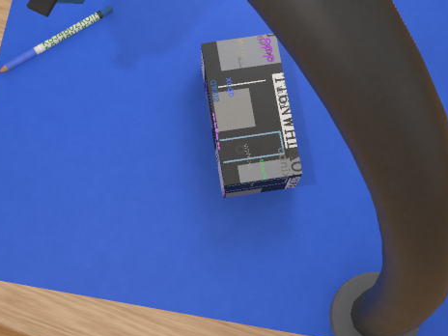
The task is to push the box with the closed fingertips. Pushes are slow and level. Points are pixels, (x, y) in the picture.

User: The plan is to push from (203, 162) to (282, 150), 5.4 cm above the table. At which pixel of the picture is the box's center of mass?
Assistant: (248, 116)

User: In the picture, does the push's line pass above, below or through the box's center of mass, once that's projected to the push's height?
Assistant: Below it

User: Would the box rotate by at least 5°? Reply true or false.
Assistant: true
